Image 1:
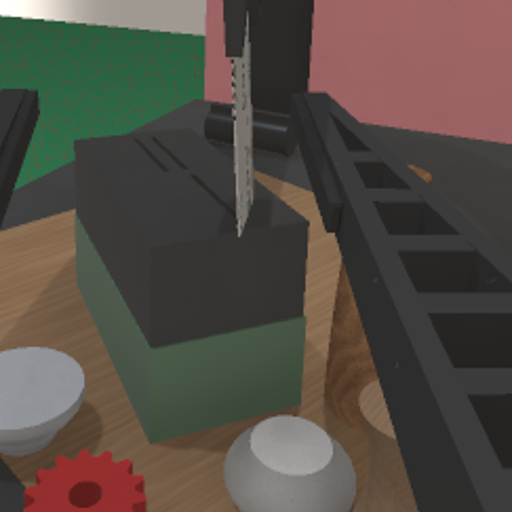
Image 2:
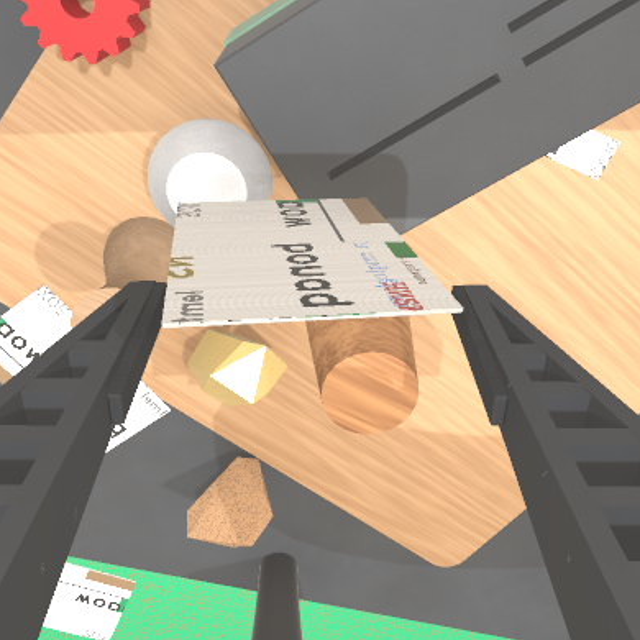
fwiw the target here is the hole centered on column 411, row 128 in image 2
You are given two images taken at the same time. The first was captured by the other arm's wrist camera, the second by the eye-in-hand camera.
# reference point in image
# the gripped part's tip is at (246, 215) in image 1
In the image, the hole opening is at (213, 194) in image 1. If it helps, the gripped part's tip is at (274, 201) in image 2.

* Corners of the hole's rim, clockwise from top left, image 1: (189, 174), (194, 174), (242, 218), (236, 219)
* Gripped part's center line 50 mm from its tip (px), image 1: (242, 91)
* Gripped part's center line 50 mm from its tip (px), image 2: (294, 255)
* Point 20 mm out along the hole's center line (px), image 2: (422, 145)
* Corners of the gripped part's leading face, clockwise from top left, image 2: (183, 202), (361, 197), (361, 200), (183, 205)
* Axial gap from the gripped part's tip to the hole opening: 0.0091 m
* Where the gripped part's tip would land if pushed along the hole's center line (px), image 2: (274, 191)
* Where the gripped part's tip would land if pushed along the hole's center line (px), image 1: (246, 236)
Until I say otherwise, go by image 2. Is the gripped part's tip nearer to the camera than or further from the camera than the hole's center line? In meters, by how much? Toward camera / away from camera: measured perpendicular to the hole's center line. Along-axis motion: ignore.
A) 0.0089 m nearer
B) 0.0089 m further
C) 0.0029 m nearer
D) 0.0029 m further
B
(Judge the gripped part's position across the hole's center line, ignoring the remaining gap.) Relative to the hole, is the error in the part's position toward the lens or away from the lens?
Away from the lens
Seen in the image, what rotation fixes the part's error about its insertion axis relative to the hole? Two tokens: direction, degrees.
anticlockwise 32
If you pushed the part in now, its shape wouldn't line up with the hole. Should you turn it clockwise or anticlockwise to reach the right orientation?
Turn it anticlockwise.
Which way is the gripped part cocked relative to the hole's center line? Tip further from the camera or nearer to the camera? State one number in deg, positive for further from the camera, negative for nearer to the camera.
3
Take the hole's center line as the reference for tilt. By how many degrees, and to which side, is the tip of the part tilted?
7° to the left
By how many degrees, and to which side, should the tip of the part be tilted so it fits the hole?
7° to the right
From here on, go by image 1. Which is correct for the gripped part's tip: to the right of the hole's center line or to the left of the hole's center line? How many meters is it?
Right, 0.0146 m
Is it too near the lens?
Yes
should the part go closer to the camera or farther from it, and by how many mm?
farther from the camera, 41.6 mm
